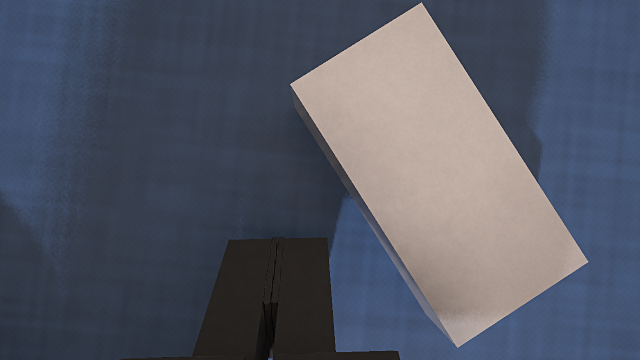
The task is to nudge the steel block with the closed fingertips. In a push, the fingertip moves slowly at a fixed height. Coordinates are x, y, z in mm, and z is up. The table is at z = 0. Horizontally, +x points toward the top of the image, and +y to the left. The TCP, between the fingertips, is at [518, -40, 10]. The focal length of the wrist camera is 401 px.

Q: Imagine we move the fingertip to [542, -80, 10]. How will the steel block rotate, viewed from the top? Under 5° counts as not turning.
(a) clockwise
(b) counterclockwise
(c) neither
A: c
